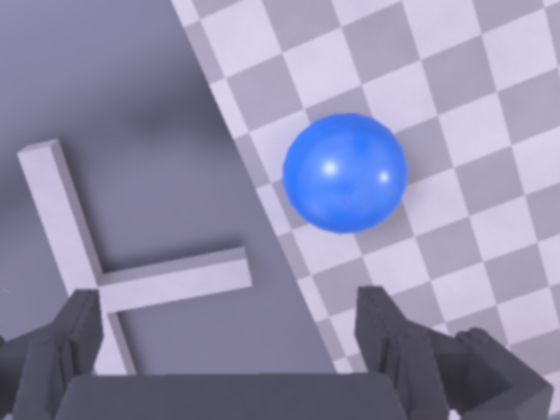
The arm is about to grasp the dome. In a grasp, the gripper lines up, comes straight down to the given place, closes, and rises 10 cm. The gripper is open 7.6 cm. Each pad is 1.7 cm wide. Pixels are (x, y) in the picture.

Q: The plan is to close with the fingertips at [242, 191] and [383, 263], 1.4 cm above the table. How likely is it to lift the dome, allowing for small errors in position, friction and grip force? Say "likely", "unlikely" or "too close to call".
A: unlikely
